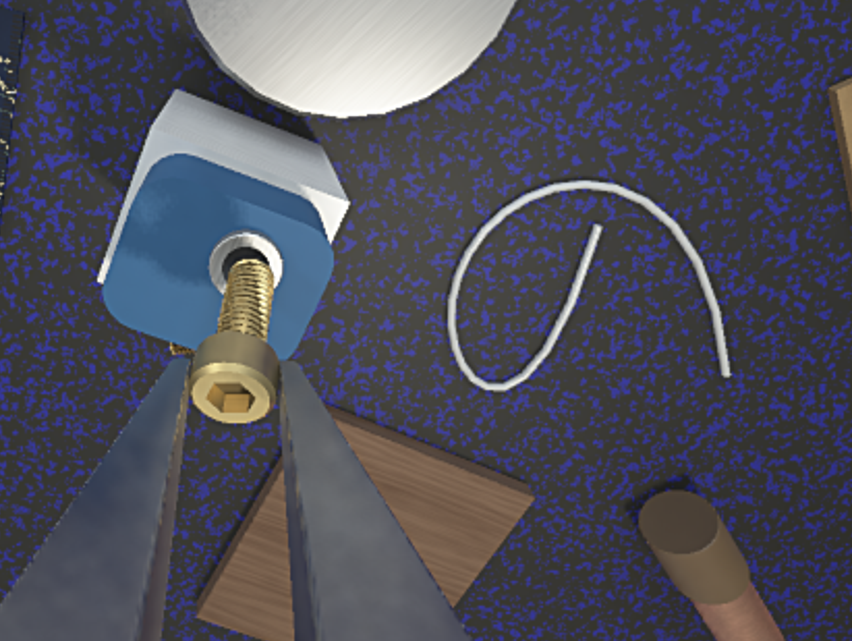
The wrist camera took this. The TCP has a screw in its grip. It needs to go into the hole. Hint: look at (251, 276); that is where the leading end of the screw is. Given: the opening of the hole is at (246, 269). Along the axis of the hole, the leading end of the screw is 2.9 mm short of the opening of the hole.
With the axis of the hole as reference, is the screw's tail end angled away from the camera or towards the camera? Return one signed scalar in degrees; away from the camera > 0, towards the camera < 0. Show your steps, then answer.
Tip at (251, 276)
30 mm back along its center line: (236, 366)
If it were straight, that would be at (253, 336)
The difference has a component of 33.0 px away from the camera
At about 4.11 px/mm, that's 33.0 / 4.11 = 8.0 mm
Its tail end leans asin(8.0 / 30) = 15° that way, so its tip points towards the camera
Final answer: 15
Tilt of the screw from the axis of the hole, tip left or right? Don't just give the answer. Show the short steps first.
Tip at (251, 276)
30 mm back along its center line: (236, 366)
If it were straight, that would be at (253, 336)
The difference has a component of 18.1 px left
At about 4.68 px/mm, that's 18.1 / 4.68 = 3.9 mm
Its tail end leans asin(3.9 / 30) = 7° that way, so its tip points right
Final answer: right
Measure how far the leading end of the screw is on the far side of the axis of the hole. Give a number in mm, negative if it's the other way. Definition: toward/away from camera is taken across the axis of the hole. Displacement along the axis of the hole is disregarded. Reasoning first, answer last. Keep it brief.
Tip at (251, 276), hole at (246, 269)
Gap along the axis ≈ 2.9 mm
Pushed straight in, it lands at (251, 271)
Its miss has a component of 2.4 px away from the camera
Scale that way ≈ 3.54 px/mm
Offset = 2.4 / 3.54 = 0.7 mm
Final answer: 0.7
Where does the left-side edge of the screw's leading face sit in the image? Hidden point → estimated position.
(229, 274)
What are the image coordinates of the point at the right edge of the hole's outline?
(270, 268)
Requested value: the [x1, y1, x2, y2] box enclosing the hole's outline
[221, 246, 270, 290]
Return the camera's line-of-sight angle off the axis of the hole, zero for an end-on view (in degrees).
24
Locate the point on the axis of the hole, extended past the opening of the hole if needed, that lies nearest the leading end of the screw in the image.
(246, 273)
